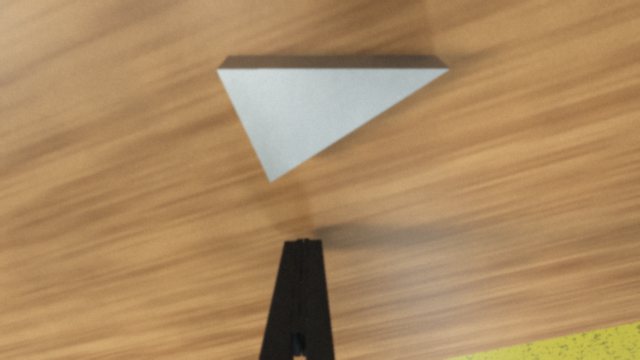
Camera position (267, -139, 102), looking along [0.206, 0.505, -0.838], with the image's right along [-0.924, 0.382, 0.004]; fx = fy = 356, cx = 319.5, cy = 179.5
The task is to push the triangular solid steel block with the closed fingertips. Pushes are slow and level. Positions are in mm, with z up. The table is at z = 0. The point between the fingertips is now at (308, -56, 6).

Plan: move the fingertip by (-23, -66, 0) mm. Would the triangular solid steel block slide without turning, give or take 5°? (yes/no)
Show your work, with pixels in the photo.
The push goes from (304, 249) to (283, 54).
In the photo, it goes mostly up.
The center of mass is at (310, 102).
The push's line passes left of the center of mass.
Pushing up, left of the center of mass, turns it clockwise.
Answer: no

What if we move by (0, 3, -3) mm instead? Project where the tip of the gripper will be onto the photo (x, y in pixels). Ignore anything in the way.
(308, 249)
